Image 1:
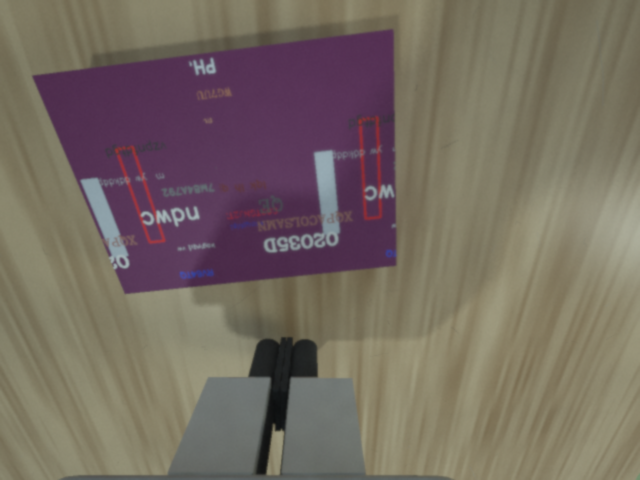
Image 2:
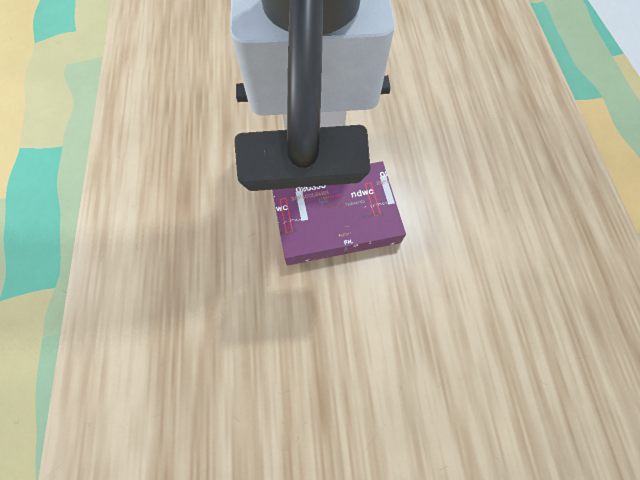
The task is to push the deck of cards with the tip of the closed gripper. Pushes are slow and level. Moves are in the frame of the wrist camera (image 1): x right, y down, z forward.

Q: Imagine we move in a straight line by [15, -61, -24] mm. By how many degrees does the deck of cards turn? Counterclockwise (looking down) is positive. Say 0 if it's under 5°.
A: 24
